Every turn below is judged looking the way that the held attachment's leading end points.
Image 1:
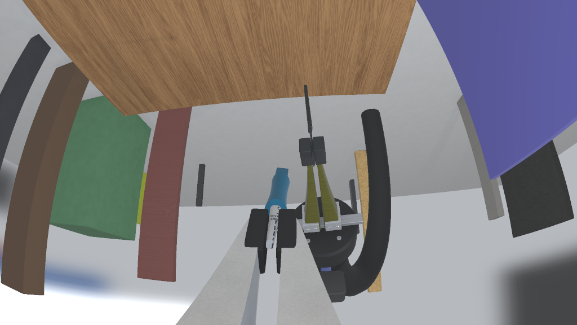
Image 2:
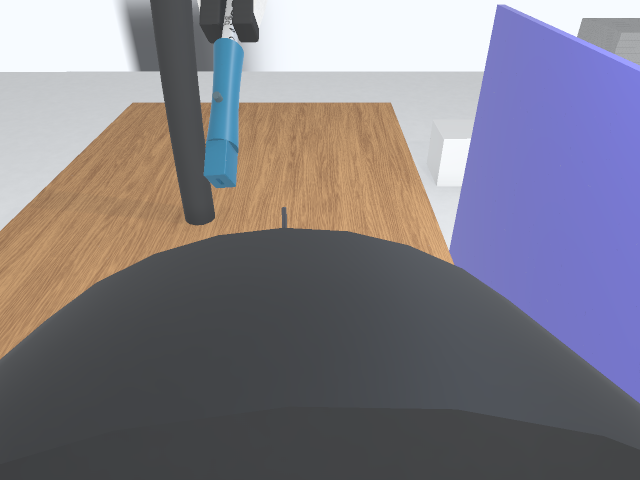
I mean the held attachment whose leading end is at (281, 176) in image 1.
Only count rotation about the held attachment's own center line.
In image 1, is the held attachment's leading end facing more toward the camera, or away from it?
Away
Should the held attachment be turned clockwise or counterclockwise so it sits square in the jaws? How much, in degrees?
Counterclockwise, 6°
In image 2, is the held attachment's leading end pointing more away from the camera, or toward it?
Toward
